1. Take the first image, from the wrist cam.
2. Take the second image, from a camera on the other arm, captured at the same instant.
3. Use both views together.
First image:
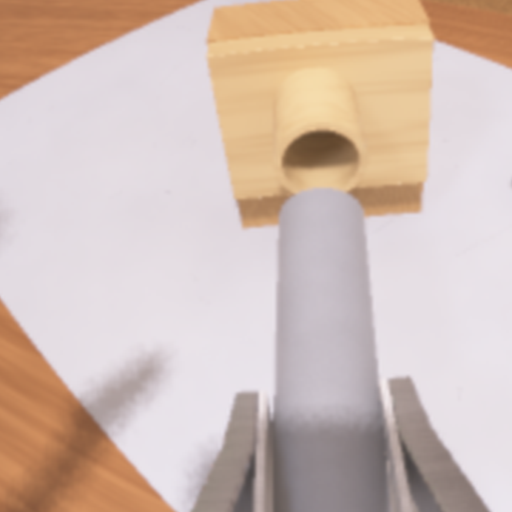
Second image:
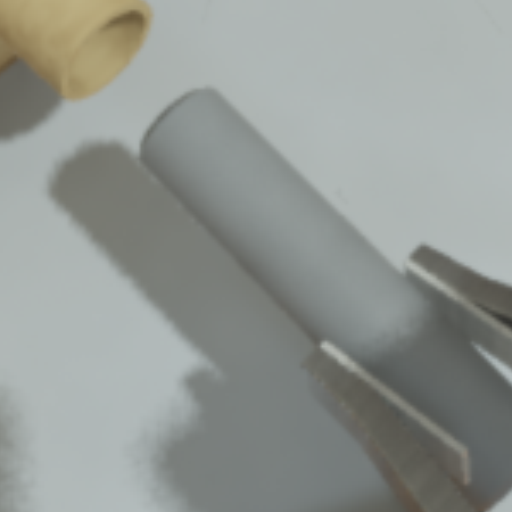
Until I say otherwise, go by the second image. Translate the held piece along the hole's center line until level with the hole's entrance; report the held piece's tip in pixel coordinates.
[103, 58]
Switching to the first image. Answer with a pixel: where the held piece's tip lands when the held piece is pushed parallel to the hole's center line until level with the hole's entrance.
[317, 166]
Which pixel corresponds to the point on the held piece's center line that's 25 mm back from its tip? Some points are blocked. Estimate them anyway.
[323, 281]
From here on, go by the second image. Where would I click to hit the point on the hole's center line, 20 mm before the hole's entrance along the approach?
[166, 105]
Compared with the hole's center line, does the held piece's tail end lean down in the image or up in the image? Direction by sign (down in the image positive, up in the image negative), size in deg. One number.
3.4
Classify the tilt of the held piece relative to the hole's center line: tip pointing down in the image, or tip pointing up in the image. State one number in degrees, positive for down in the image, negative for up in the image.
-3.4
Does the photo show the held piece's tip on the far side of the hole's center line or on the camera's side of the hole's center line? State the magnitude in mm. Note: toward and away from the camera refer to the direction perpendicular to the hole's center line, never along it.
0.8 mm to the far side
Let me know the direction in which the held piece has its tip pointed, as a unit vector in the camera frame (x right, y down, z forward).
[-0.67, -0.67, 0.33]
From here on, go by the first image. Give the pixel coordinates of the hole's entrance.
[320, 162]
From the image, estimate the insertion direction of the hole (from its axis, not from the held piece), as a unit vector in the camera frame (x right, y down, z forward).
[-0.09, -0.73, 0.68]
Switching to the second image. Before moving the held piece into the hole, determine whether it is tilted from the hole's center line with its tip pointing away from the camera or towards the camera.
towards
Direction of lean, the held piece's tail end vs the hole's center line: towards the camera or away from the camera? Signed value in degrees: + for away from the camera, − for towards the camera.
1.8
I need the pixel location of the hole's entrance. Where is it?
[107, 52]
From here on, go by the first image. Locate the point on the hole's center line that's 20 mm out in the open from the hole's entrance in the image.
[325, 202]
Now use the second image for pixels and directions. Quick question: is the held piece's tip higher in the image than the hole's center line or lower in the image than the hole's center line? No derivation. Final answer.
lower
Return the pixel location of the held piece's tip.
[173, 121]
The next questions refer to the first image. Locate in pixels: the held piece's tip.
[321, 214]
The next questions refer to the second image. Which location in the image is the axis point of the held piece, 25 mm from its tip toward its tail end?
[247, 196]
